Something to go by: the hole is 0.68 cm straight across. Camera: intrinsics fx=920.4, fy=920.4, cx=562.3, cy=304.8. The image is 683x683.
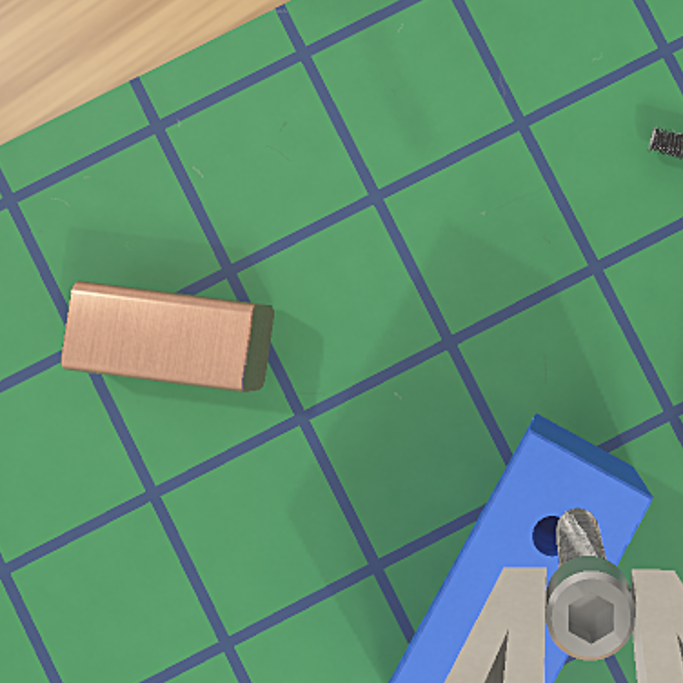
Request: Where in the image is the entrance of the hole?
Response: (552, 536)
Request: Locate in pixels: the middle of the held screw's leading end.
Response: (577, 528)
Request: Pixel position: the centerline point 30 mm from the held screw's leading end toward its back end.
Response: (589, 604)
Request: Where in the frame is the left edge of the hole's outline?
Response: (532, 536)
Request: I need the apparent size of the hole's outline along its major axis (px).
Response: 41 px
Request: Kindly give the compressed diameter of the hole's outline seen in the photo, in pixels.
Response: 40 px
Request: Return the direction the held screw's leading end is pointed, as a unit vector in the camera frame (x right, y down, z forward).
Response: [-0.03, -0.03, 1.00]
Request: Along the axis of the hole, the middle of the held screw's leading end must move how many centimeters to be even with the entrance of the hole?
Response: Can't tell exactly from nearly end-on: probably 2.4 to 4.1 cm. A look from the side would settle it.
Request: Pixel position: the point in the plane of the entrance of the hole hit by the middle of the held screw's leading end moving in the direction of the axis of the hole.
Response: (574, 497)
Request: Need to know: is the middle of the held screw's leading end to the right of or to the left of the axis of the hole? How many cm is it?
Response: Right, 0.4 cm
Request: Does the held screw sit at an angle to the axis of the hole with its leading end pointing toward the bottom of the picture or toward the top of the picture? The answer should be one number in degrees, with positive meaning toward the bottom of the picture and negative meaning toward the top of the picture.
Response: -4
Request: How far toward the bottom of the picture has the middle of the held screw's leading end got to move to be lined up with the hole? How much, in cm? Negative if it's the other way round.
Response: 0.6
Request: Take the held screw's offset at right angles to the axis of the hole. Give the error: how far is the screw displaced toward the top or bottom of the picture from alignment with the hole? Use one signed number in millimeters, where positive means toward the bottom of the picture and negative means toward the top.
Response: -6 mm
